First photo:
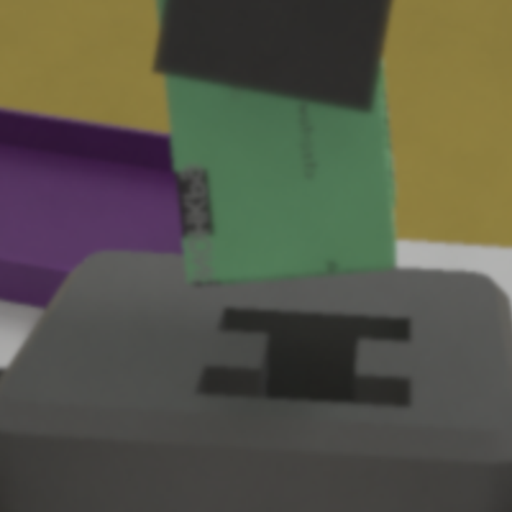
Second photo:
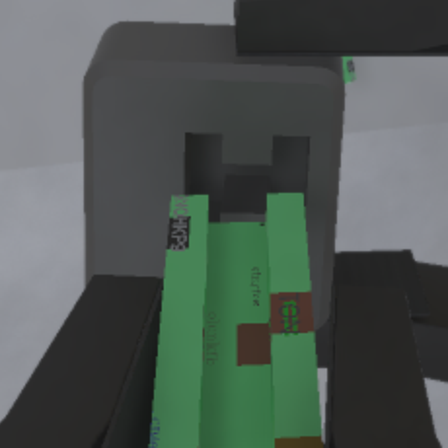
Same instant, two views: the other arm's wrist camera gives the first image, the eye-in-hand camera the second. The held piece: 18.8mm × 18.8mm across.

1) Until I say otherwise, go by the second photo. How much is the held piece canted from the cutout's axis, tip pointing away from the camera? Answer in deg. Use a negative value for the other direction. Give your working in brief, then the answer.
Tip at (237,240)
30 mm back along its center line: (236,420)
If it were straight, that would be at (221,395)
The difference has a component of 27.2 px farther from the camera
At about 6.7 px/mm, that's 27.2 / 6.7 = 4.1 mm
Its rear end leans asin(4.1 / 30) = 8° that way, so its tip points closer to the camera
Answer: -8
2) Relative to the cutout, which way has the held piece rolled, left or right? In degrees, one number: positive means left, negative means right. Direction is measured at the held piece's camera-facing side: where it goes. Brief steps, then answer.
Across its tip, its midline runs from (177,241) to (295,238)
Matched to the cutout, that would run from (177,241) to (295,239)
So it's rolled about 1° left
Answer: 1
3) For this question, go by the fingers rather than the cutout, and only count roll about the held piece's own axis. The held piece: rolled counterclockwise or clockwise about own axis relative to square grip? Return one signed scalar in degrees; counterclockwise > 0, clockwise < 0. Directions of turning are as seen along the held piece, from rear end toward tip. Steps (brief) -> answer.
Across its tip, its midline runs from (177,241) to (295,238)
Square in the fingers, that would run from (177,242) to (295,237)
So it's rolled about 1° clockwise
Answer: -1
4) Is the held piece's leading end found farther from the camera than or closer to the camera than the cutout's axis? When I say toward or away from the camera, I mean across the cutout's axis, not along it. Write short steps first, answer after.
The second photo: tip at (237,240), cutout at (245,189)
The first photo: tip at (299,239), cutout at (310,353)
Let g be the gap along the axis, d the offset away from the second photo's camera, and s the offset to the right in the second photo
s ≈ -0.6 mm
In the second photo it looks 7.3 mm out along the axis: 0.55 g + 0.83 d = 7.3
In the first photo it looks 10.2 mm out along the axis: 0.91 g + 0.04 d - 0.4 s = 10.2
Solving: g = 10.9 mm, d = 1.6 mm
Answer: farther
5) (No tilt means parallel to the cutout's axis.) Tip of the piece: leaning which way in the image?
Left
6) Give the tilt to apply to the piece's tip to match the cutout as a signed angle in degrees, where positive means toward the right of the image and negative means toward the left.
+4°
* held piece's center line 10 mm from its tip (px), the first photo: (289,138)
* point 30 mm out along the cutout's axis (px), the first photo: (324,44)
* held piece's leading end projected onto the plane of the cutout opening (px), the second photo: (241,197)
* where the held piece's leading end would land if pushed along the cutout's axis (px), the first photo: (294,349)
